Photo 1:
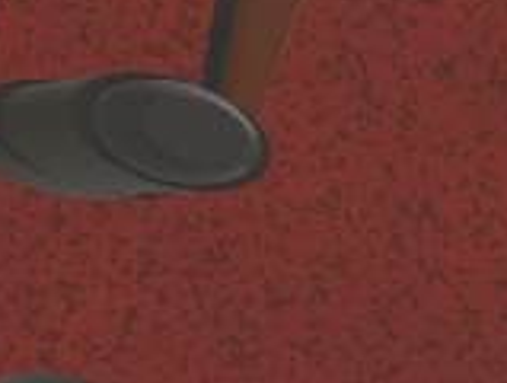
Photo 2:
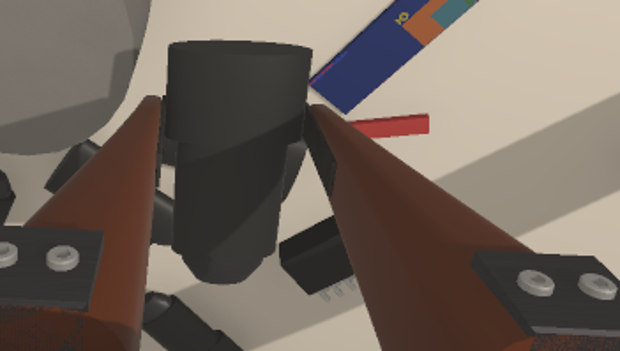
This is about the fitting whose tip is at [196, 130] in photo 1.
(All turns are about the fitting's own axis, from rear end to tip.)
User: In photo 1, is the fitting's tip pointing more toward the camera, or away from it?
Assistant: toward
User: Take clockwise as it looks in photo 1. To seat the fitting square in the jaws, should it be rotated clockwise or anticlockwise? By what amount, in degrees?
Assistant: anticlockwise, 5°
